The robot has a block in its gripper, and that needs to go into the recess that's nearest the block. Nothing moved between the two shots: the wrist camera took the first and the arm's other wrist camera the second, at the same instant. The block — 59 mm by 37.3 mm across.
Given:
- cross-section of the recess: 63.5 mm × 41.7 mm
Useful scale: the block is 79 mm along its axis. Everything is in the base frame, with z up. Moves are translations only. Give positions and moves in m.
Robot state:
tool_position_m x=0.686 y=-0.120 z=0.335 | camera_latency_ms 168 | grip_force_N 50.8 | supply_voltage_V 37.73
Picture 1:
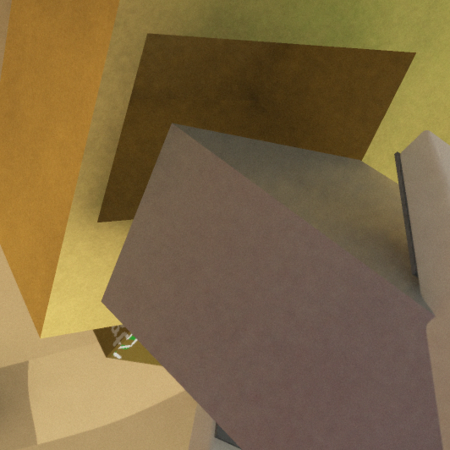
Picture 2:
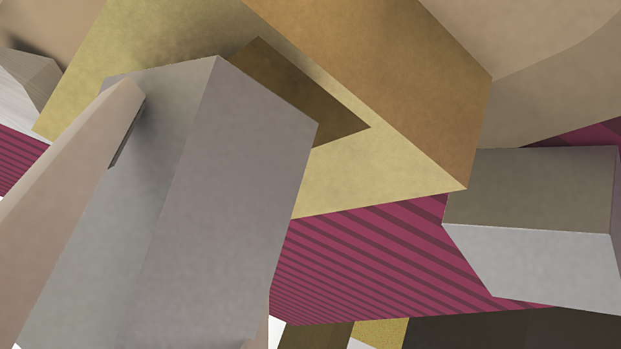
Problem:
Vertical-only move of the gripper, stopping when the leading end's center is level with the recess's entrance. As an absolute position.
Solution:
x=0.686 y=-0.120 z=0.328
